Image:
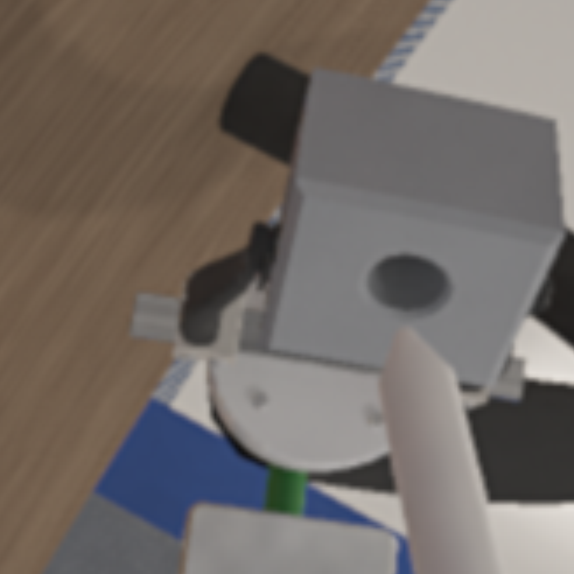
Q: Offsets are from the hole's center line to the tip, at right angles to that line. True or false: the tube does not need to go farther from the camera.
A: False
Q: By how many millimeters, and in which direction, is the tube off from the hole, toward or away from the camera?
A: 16 mm toward the camera
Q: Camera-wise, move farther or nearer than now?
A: Farther
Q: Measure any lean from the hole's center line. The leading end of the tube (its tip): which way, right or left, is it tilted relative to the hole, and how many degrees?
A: Left, 11°
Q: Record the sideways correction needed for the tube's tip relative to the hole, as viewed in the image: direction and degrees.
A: Right, 11°
